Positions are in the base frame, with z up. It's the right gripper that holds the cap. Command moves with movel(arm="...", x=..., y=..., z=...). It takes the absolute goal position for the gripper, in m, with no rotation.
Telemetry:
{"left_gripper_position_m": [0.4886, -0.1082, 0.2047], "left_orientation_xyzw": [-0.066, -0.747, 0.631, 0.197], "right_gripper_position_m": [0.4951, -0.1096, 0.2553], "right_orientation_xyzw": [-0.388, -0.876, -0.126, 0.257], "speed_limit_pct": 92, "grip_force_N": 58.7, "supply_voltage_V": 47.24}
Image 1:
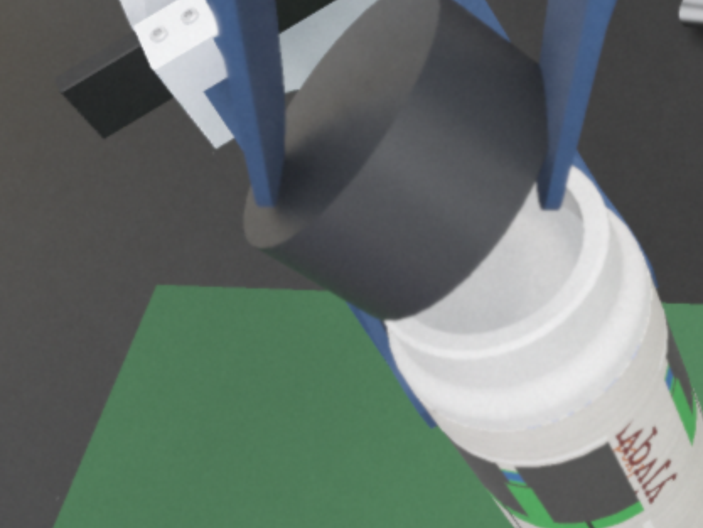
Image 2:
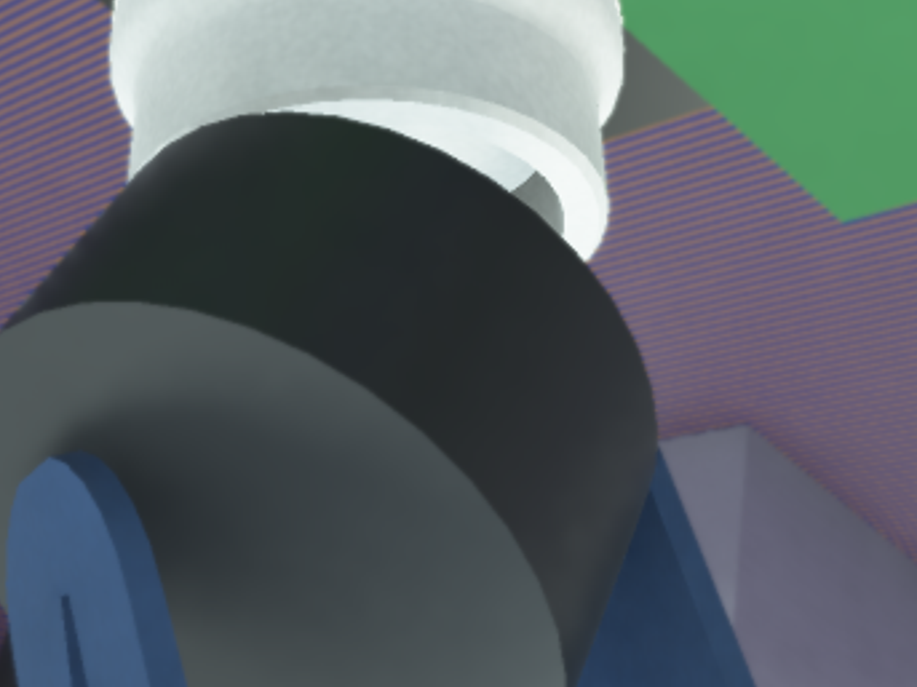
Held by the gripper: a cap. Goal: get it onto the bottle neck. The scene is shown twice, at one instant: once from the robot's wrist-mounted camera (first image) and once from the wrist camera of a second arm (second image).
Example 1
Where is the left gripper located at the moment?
[0.4886, -0.1082, 0.2047]
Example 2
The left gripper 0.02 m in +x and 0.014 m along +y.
movel(arm="left", x=0.5086, y=-0.0942, z=0.2047)
